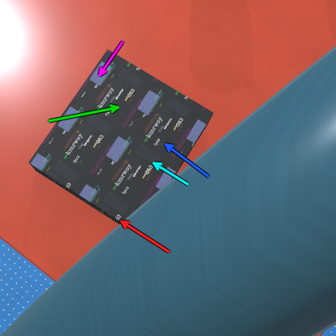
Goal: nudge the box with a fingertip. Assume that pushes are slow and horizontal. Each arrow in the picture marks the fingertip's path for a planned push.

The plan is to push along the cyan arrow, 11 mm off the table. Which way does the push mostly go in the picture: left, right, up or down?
left

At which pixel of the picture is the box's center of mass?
[122, 142]

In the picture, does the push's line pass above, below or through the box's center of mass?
Through it

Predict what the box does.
It slides along with almost no turn.
